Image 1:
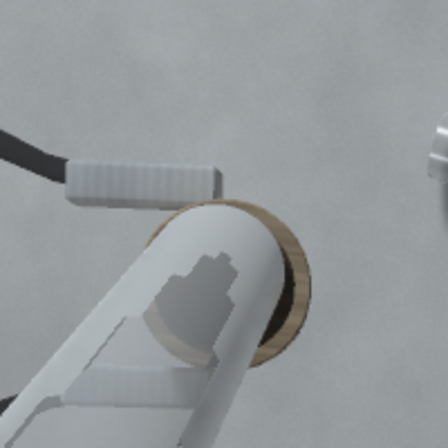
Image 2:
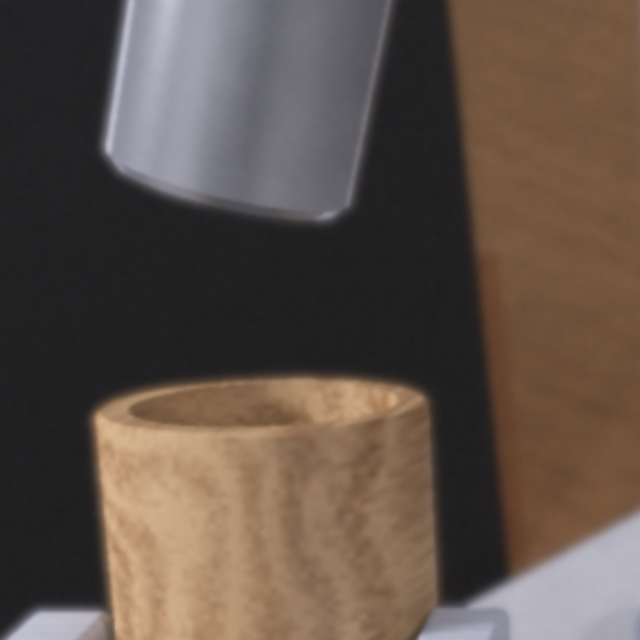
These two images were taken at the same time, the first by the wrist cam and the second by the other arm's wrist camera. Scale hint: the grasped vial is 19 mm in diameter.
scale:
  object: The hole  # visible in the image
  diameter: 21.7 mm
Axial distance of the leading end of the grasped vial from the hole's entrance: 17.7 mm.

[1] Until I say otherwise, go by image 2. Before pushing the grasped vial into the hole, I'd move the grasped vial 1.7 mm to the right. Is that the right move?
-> Not yet. Swing the grasped vial's rear end 13° to the left and 9° away from the viewer, pivoting on its tip. Then make that move, and guide it straight in.
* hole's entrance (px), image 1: (224, 285)
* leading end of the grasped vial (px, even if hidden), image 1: (218, 269)
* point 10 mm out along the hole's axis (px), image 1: (221, 283)
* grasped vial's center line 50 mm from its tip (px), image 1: (158, 363)
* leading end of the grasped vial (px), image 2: (229, 187)
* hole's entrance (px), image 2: (266, 403)
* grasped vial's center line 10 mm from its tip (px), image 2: (250, 64)
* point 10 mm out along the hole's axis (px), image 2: (258, 283)
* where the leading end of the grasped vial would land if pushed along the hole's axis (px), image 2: (244, 403)
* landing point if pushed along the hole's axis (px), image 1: (224, 274)
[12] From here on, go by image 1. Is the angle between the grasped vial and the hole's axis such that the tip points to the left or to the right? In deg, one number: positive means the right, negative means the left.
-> 5
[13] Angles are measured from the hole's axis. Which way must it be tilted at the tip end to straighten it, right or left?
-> left
